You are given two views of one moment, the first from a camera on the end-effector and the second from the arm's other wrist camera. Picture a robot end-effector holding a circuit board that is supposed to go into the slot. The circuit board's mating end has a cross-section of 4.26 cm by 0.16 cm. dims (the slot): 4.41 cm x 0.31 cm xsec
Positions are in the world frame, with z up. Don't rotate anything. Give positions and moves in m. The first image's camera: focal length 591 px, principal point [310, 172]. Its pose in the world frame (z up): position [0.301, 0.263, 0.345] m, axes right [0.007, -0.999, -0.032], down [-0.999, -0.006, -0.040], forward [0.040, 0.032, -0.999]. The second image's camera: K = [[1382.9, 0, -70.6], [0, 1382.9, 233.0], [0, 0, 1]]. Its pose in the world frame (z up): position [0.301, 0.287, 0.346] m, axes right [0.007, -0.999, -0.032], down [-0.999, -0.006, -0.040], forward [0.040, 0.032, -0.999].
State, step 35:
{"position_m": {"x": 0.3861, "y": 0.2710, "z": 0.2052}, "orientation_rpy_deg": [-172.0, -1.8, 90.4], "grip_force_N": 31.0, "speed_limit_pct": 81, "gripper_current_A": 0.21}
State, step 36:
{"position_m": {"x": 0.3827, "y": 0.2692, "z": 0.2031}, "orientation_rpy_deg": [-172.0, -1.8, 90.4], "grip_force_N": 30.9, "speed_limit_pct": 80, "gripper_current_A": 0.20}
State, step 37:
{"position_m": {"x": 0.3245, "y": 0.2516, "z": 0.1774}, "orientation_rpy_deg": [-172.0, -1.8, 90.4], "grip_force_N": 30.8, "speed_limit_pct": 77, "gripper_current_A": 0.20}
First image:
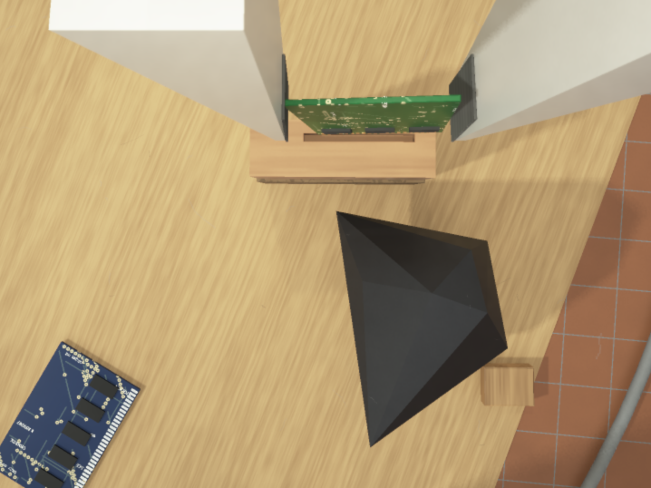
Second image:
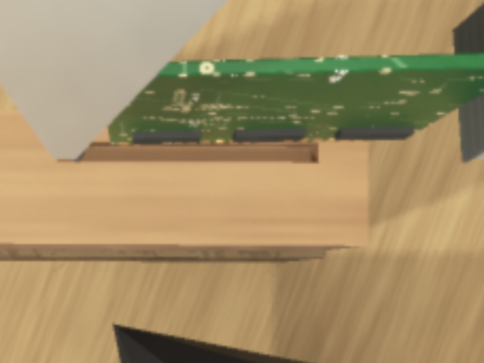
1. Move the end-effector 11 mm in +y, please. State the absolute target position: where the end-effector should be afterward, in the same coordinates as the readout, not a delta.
{"x": 0.3245, "y": 0.2626, "z": 0.1774}

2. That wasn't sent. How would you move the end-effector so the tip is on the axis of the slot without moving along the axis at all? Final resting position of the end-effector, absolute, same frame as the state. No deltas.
{"x": 0.3252, "y": 0.2571, "z": 0.1774}

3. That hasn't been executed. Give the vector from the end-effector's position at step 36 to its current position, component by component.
{"x": -0.0582, "y": -0.0176, "z": -0.0257}
